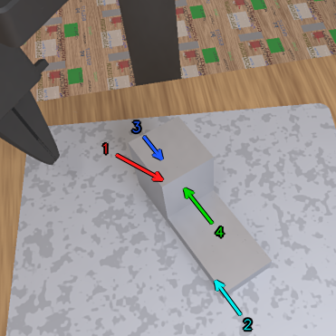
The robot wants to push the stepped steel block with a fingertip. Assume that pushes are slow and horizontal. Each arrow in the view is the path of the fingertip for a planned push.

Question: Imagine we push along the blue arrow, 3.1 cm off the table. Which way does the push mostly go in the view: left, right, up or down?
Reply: down

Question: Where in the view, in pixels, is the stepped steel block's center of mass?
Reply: (184, 189)

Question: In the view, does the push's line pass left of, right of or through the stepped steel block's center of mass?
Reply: Through it

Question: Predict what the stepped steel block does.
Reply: It slides along with almost no turn.
